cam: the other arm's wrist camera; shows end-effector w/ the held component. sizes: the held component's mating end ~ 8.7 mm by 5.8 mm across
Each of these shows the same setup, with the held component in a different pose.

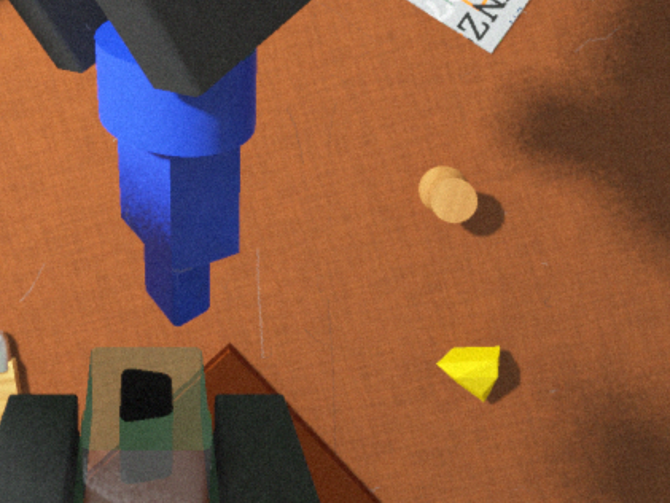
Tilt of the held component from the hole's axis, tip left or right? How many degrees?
right, 2°
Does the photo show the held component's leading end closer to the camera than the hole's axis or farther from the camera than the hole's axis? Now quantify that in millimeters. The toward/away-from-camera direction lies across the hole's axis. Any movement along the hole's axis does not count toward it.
0 mm
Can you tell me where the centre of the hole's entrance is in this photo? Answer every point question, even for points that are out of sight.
[146, 393]

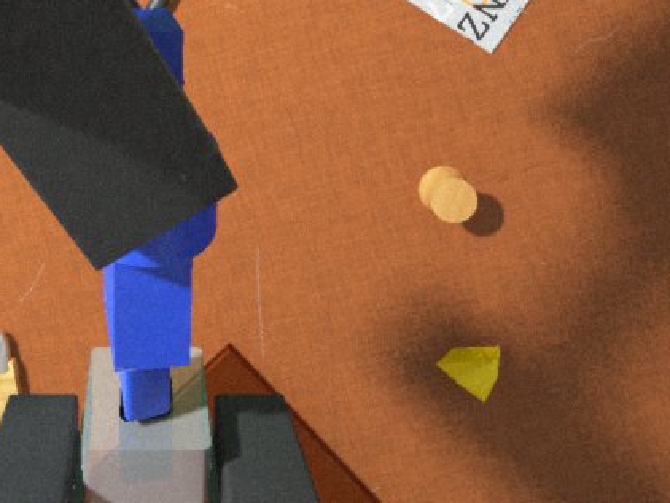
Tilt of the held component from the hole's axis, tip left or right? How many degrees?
0°
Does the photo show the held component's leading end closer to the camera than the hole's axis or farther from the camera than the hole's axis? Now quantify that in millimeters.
closer, 2 mm
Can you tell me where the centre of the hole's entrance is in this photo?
[146, 393]

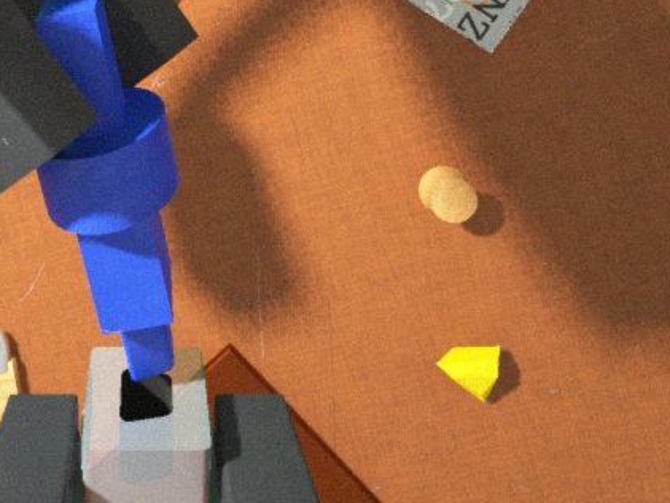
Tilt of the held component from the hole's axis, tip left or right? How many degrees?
right, 12°
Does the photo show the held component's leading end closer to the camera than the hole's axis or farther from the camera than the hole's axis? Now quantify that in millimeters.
farther, 4 mm
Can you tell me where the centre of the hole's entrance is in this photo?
[146, 393]

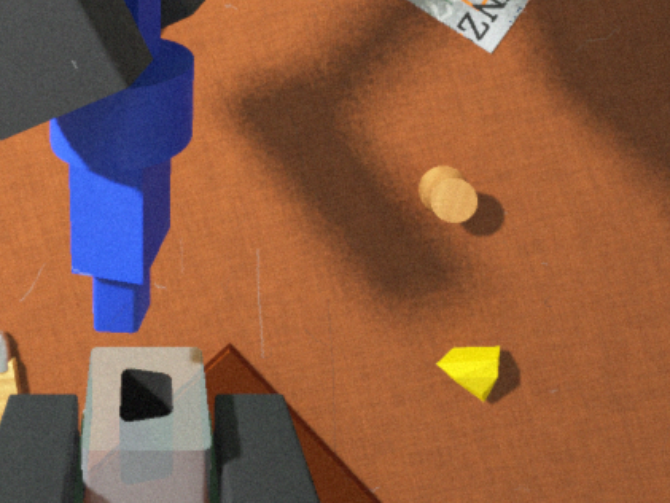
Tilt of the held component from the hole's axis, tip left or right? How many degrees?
0°
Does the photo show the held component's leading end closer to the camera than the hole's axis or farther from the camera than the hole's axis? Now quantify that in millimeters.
farther, 3 mm
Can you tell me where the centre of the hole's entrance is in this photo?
[146, 393]

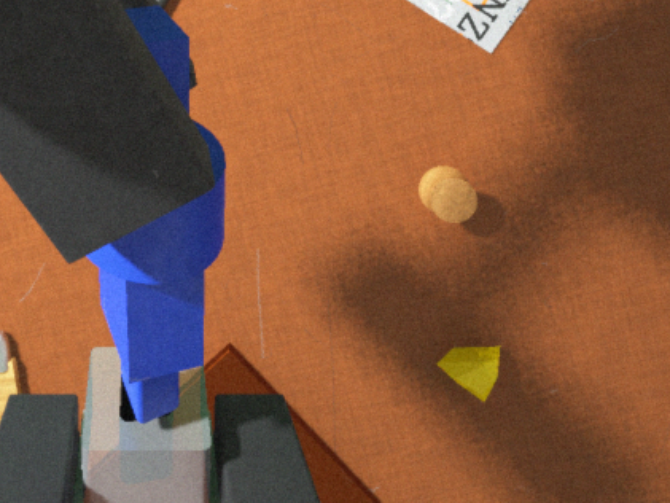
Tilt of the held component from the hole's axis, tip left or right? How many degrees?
right, 1°
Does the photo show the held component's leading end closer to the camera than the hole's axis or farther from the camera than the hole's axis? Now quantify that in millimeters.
closer, 3 mm
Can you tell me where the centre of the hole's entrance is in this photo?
[146, 393]

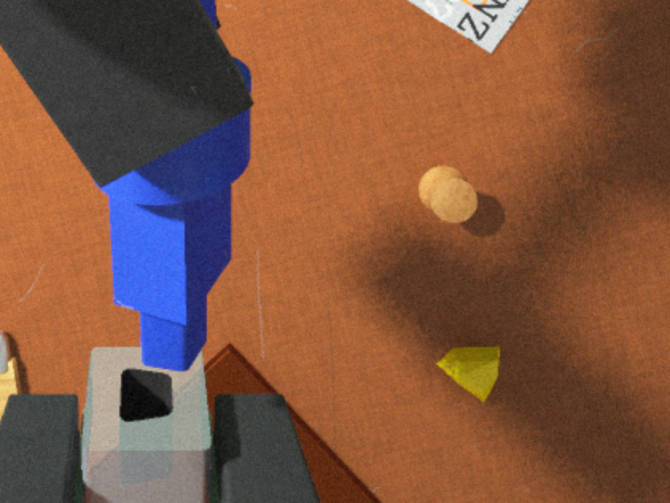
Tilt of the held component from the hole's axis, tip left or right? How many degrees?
right, 2°
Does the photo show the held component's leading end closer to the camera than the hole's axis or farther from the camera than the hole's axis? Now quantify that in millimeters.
closer, 4 mm
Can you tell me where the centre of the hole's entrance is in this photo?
[146, 393]

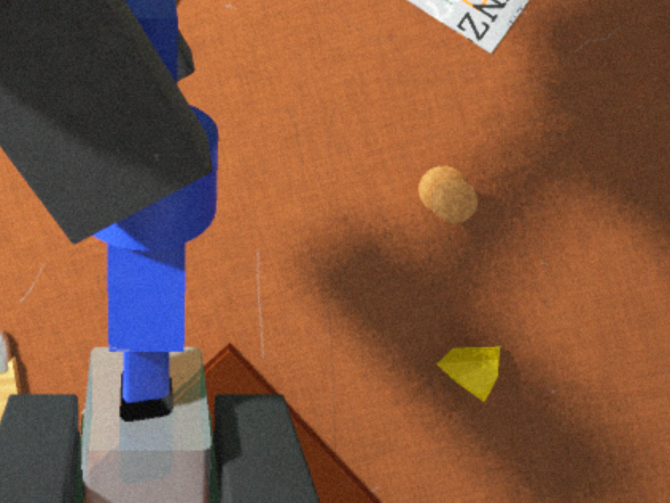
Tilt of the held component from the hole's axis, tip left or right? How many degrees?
0°
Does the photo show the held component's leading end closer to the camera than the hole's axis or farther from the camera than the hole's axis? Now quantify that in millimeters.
0 mm
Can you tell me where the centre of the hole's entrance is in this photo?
[146, 393]

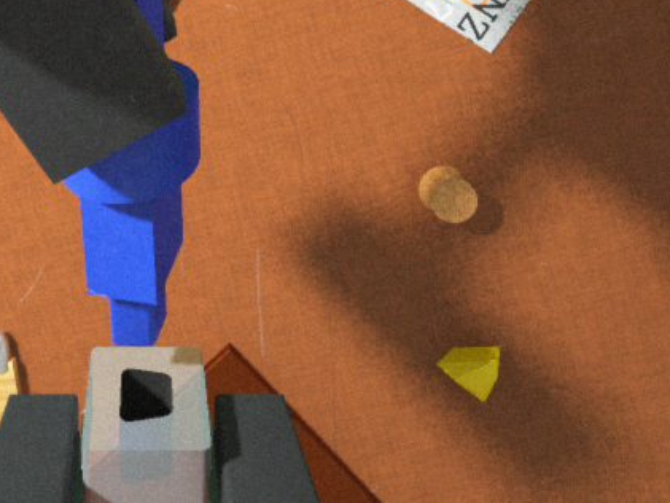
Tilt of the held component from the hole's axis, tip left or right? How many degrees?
right, 3°
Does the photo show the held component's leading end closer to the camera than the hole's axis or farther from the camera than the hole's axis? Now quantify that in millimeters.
farther, 5 mm
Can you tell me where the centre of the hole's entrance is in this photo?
[146, 393]
